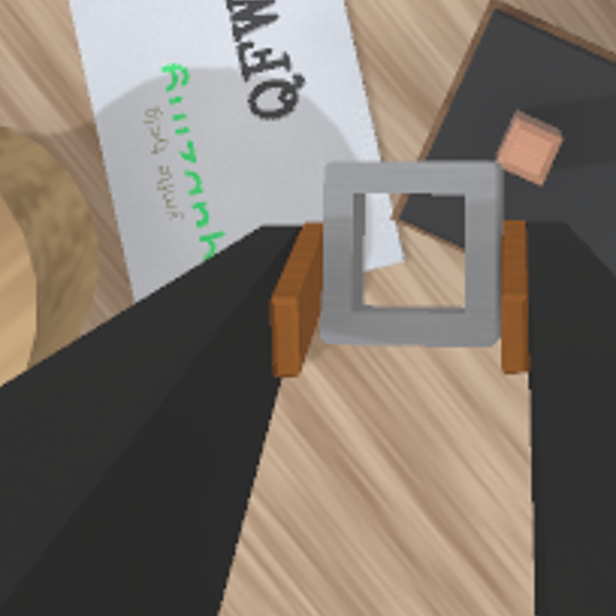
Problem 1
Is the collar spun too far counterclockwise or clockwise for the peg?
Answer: Counterclockwise
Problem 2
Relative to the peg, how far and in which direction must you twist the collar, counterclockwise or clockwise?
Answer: Twist it 25° clockwise.
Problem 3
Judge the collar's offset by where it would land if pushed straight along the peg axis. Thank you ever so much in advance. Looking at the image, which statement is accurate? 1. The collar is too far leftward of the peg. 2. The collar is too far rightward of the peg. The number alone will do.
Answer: 1
